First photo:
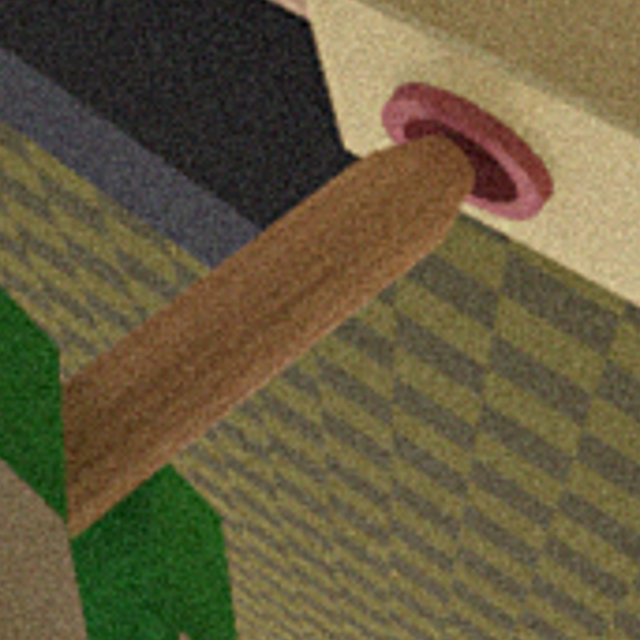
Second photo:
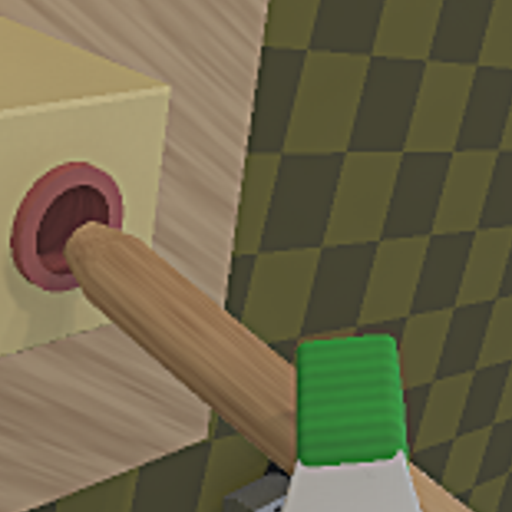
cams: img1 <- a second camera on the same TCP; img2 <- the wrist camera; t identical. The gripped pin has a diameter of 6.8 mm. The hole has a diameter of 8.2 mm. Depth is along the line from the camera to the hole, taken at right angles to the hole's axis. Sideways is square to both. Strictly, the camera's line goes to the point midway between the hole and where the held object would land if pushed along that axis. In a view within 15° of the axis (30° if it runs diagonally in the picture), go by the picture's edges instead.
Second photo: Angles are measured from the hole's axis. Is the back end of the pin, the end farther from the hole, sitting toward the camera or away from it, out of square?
Away from it
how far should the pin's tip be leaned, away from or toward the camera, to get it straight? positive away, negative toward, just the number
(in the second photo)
+16.7°
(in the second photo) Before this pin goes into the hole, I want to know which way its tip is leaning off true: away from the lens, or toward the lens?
Toward the lens
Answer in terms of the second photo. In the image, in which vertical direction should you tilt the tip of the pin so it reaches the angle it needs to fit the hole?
Down
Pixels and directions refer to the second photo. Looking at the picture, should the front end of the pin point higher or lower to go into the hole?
lower
